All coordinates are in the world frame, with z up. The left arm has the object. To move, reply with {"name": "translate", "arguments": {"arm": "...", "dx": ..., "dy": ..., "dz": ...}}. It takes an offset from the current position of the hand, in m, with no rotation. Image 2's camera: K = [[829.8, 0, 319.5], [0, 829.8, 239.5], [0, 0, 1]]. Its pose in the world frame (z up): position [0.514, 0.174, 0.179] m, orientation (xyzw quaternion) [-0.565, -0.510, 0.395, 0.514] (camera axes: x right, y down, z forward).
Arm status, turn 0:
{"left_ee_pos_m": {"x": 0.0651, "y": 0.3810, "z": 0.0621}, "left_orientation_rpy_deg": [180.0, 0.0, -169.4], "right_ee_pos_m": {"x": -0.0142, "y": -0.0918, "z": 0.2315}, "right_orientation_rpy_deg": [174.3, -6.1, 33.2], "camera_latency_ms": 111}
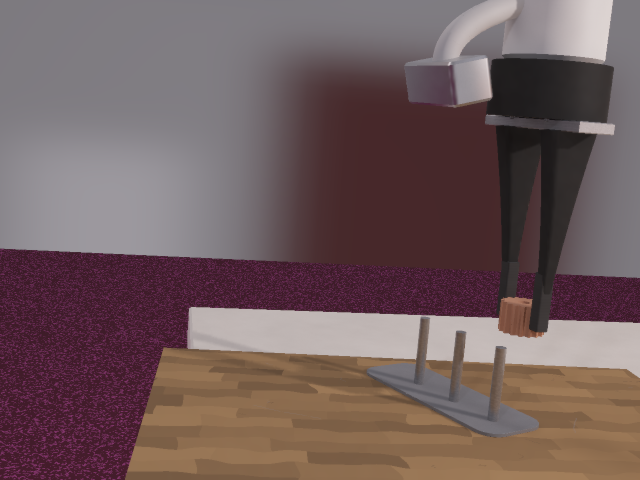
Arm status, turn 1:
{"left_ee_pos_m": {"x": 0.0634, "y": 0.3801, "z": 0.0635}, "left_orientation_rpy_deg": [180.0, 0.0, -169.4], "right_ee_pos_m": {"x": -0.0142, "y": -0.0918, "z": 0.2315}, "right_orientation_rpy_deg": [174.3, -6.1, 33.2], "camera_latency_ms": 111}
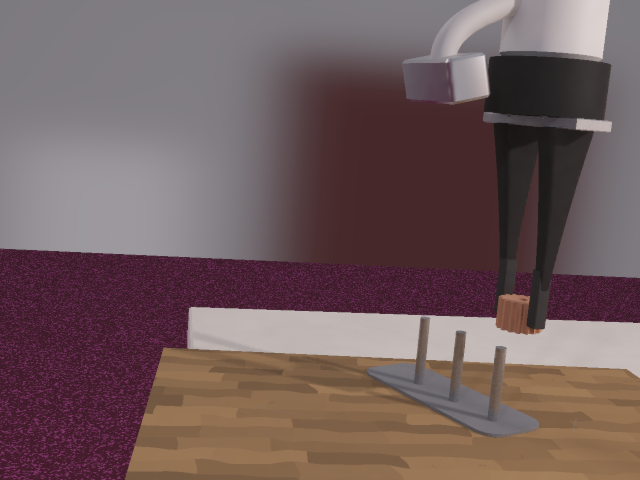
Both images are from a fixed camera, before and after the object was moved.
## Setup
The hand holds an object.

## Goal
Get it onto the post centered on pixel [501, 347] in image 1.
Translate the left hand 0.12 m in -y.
{"name": "translate", "arguments": {"arm": "left", "dx": 0.0000, "dy": -0.1200, "dz": 0.0000}}
